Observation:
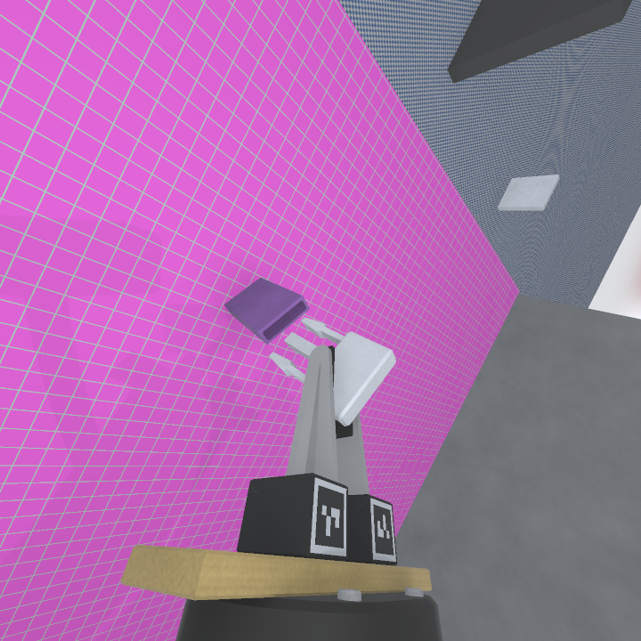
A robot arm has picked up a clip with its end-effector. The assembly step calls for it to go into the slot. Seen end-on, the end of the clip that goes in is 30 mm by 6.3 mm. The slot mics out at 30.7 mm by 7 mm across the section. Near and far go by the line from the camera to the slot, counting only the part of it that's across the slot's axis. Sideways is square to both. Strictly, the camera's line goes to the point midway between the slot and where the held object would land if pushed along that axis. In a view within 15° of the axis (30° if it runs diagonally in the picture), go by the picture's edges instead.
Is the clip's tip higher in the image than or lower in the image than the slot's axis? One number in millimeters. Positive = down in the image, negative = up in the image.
7
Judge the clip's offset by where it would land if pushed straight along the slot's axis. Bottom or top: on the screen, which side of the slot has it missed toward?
bottom
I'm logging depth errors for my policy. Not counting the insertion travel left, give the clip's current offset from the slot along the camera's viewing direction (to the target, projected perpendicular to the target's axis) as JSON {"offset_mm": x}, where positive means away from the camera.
{"offset_mm": -7}
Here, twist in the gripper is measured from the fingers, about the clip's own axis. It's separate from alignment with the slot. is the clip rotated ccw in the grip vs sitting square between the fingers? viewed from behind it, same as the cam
no
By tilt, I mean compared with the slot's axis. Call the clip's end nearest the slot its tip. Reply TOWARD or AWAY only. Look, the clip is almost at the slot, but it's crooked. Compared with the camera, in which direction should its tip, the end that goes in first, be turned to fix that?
AWAY
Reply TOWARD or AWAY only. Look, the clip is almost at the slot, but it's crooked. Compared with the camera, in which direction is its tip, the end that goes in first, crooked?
TOWARD
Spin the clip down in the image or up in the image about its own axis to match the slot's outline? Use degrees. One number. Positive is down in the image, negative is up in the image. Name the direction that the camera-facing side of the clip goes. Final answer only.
-5
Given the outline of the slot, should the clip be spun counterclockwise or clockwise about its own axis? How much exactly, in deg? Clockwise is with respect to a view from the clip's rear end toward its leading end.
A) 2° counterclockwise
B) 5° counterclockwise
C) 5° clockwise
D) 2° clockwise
C
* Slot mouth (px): (285, 320)
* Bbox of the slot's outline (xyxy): [262, 299, 307, 341]
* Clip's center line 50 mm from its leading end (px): (366, 385)
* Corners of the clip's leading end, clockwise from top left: (305, 316), (310, 324), (275, 362), (268, 356)
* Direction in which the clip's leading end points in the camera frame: [-0.66, -0.31, 0.69]
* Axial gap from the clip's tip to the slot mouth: 24 mm
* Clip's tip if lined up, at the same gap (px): (307, 333)
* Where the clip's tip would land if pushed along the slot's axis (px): (270, 325)
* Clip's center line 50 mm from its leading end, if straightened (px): (355, 385)
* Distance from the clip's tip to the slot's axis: 10 mm
